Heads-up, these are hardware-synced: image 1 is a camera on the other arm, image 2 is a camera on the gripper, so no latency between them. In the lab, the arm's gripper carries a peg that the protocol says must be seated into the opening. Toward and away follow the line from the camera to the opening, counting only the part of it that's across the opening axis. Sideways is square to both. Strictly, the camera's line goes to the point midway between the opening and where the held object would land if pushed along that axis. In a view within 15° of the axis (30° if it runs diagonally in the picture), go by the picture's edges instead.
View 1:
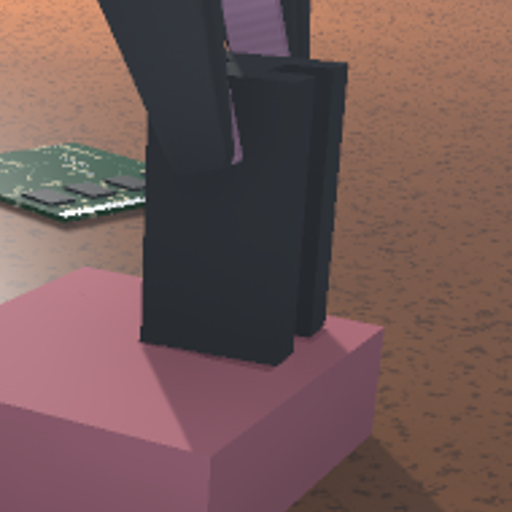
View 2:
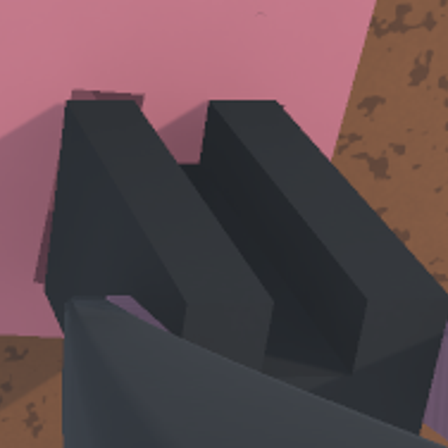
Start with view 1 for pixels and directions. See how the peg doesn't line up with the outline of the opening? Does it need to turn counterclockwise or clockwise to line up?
clockwise
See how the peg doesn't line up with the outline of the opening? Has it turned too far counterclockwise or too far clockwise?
counterclockwise
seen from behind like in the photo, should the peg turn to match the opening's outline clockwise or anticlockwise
clockwise
